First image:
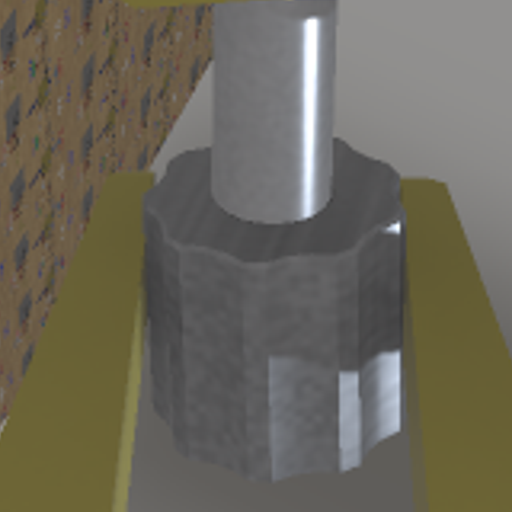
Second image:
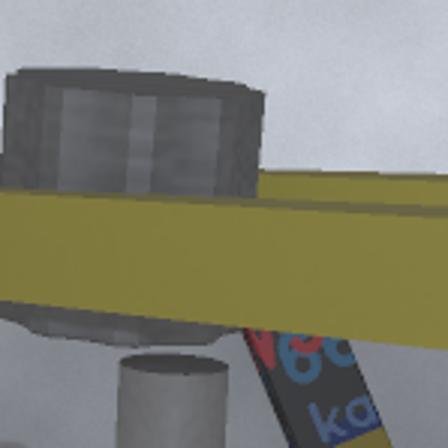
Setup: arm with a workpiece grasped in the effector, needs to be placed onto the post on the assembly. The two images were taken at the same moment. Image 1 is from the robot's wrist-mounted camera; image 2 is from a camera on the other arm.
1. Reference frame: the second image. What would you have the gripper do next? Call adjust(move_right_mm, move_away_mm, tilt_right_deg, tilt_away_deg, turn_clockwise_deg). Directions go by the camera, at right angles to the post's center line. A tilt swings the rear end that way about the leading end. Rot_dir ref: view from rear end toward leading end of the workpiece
adjust(4.2, -0.8, -2, 3, 0)
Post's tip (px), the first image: (271, 189)
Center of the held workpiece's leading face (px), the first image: (274, 192)
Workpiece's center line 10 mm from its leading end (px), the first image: (277, 316)
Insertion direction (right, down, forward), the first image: [0.01, -0.92, -0.40]
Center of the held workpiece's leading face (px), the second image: (117, 318)
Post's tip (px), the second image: (174, 363)
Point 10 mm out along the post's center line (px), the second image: (180, 225)
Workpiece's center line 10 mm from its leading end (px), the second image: (128, 181)
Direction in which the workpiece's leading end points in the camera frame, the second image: [-0.07, 0.97, 0.22]
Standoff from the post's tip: 3.0 mm
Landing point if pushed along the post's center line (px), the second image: (116, 359)
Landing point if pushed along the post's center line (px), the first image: (274, 155)
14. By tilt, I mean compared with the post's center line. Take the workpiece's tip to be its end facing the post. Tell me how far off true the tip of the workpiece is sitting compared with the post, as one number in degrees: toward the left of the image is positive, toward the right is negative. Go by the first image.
2°
